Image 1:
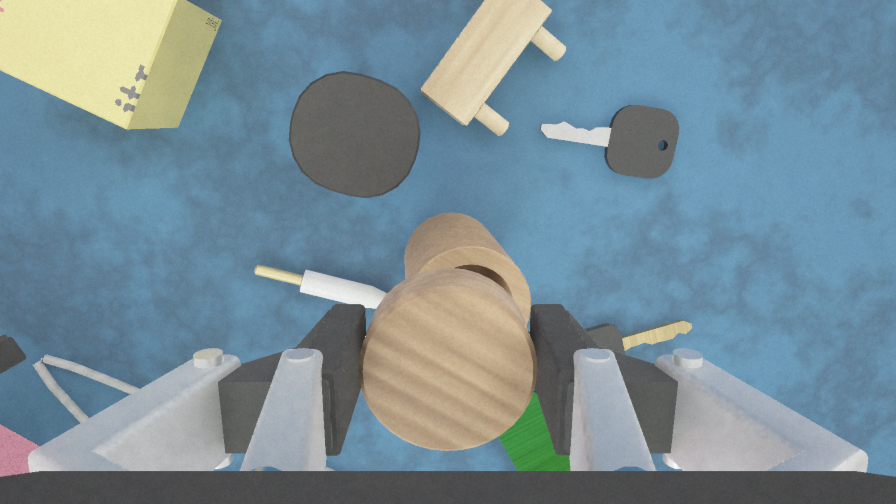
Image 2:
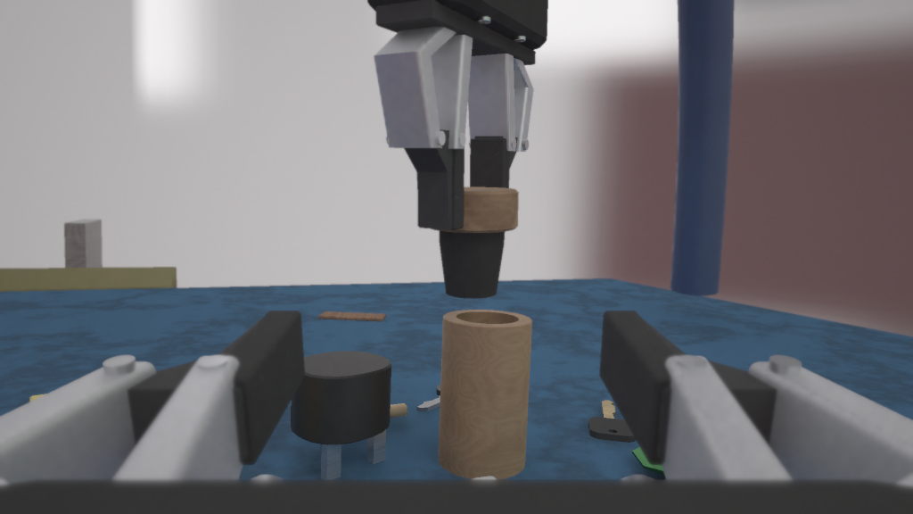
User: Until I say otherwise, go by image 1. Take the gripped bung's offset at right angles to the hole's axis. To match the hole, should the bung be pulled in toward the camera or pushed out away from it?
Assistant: Pushed out
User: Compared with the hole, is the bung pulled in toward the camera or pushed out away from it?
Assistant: Pulled in
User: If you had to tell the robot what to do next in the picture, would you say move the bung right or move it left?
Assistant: I'd say move it right.
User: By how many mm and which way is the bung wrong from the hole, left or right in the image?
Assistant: 5.5 mm left
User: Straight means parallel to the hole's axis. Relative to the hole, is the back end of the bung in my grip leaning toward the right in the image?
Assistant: No
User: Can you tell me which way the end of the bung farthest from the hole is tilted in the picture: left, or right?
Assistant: Left
